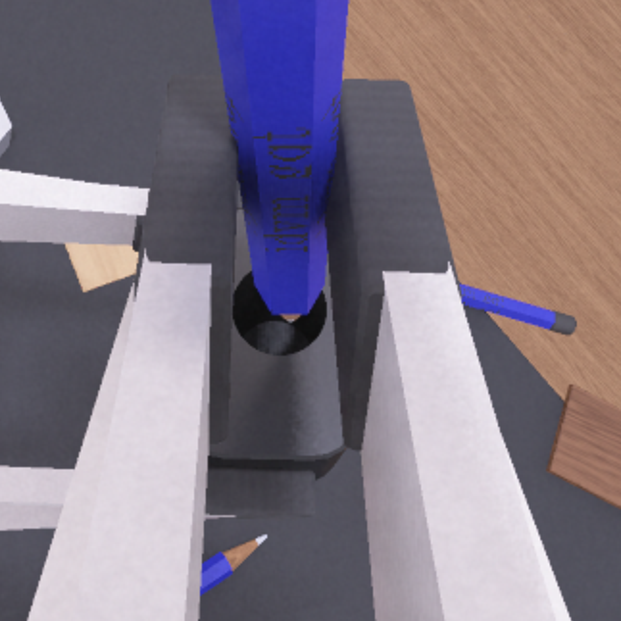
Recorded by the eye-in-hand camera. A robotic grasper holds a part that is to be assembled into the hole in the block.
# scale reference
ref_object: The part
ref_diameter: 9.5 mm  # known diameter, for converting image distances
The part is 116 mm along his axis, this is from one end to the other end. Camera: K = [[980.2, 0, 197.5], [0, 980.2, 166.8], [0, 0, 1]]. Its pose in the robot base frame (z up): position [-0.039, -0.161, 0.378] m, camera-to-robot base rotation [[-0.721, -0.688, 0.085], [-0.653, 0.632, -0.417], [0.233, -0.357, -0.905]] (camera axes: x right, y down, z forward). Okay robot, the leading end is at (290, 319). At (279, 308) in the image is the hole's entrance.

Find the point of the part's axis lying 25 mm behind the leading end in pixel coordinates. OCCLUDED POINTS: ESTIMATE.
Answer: (289, 273)

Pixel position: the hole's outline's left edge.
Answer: (231, 308)

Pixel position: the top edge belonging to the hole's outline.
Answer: (277, 262)

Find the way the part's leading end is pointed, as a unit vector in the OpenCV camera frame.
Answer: [0.10, 0.38, 0.92]

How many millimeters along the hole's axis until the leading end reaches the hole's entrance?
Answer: Hard to tell from nearly end-on: probably 3 to 20 mm. A side view would settle it.

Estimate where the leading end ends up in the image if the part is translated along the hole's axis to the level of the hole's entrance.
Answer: (289, 327)

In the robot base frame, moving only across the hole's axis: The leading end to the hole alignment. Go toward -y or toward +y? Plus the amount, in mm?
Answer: 1 mm -y

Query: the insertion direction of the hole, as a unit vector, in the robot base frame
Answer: [-0.22, -0.18, -0.96]

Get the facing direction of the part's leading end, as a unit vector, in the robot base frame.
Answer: [-0.25, -0.20, -0.95]

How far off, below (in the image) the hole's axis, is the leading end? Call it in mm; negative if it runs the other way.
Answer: 3

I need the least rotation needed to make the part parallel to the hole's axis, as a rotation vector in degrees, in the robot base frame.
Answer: [1, -2, 0]
